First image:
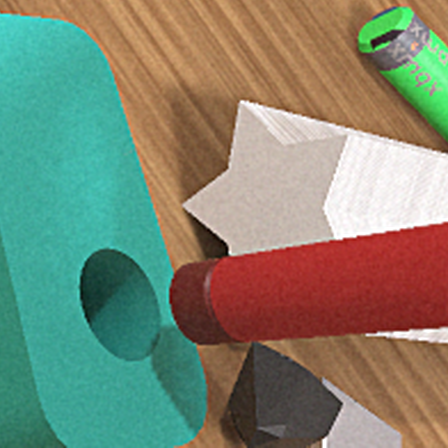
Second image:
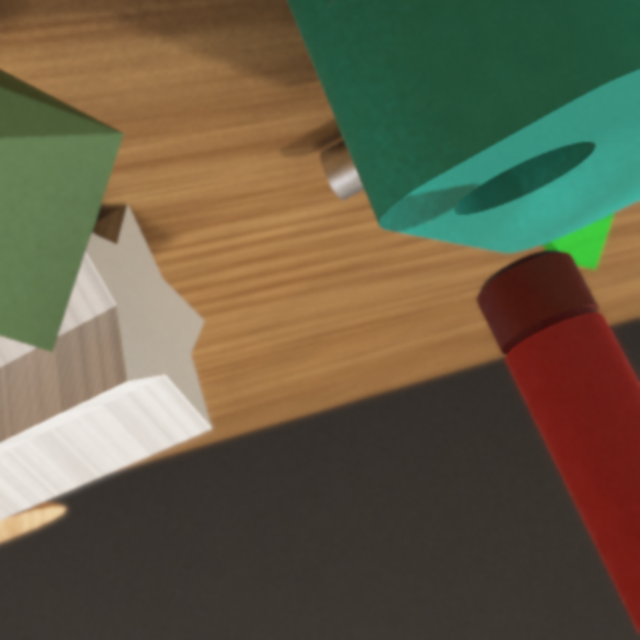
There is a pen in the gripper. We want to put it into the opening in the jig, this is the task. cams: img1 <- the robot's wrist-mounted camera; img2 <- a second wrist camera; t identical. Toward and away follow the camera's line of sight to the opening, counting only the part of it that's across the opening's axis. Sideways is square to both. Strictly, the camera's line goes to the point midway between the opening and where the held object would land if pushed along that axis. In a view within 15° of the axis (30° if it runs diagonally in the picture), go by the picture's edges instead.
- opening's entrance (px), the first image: [120, 303]
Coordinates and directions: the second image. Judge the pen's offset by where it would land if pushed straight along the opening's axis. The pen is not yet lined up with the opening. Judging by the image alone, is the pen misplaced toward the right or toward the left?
Toward the left
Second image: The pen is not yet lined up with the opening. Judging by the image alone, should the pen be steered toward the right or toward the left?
Toward the right
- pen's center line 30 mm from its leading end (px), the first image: [375, 282]
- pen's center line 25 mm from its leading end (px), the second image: [620, 470]
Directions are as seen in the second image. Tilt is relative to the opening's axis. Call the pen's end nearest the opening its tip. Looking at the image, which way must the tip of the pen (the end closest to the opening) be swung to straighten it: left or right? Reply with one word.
right
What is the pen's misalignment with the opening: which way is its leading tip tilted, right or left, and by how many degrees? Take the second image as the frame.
Left, 3 degrees
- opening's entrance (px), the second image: [523, 180]
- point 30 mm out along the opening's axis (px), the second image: [627, 421]
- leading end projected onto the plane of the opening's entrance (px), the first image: [143, 320]
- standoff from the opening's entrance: 10 mm
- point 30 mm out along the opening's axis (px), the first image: [284, 245]
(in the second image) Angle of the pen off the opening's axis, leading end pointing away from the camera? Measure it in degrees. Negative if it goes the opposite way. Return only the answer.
+9
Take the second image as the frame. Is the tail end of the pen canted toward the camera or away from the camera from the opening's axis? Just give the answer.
toward
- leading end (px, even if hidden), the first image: [193, 304]
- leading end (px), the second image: [519, 272]
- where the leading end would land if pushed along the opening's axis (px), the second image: [486, 193]
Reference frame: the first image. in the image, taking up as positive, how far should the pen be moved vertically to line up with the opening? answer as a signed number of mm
+3 mm
